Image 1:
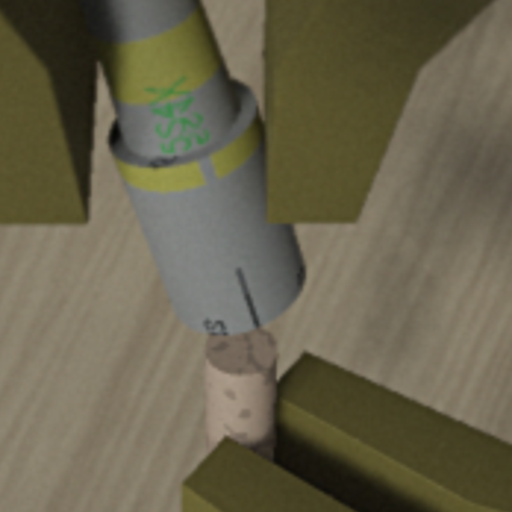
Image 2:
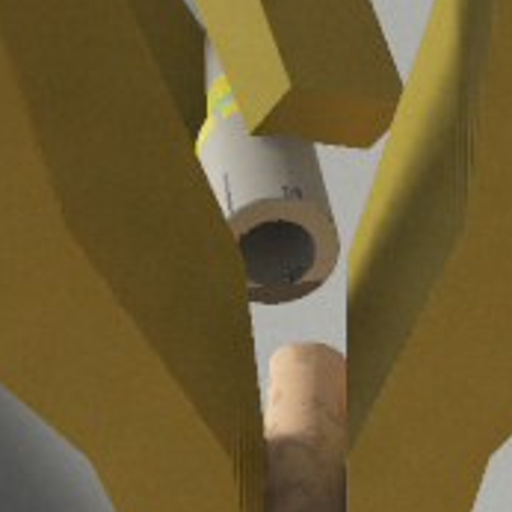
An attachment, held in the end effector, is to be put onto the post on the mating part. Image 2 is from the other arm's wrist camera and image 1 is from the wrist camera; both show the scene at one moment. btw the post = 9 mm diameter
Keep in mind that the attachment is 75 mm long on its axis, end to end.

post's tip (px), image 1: (241, 348)
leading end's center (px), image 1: (239, 285)
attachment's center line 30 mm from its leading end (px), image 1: (162, 64)
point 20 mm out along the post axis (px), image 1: (242, 221)
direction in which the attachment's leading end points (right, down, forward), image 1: [0.24, 0.80, 0.55]
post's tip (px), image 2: (308, 365)
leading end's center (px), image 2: (276, 254)
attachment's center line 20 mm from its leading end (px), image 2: (258, 163)
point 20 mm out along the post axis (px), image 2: (311, 236)
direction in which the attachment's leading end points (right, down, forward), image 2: [0.16, 0.73, -0.66]
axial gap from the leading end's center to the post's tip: 14.7 mm
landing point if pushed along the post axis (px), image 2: (271, 352)
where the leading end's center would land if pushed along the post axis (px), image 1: (238, 377)
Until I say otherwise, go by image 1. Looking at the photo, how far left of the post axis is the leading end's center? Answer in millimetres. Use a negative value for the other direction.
0.3
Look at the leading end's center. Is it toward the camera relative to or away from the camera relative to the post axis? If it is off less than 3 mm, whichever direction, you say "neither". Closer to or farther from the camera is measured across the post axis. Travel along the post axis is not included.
toward
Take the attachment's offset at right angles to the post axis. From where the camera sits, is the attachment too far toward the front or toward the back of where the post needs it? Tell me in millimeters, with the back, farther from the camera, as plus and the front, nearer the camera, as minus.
-4.8 mm
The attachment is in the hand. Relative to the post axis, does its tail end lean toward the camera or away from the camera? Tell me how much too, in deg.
toward, 1 deg
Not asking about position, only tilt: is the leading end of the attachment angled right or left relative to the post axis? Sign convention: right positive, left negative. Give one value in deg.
15
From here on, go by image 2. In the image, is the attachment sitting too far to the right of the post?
No
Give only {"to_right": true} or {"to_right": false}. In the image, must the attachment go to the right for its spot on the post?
{"to_right": true}
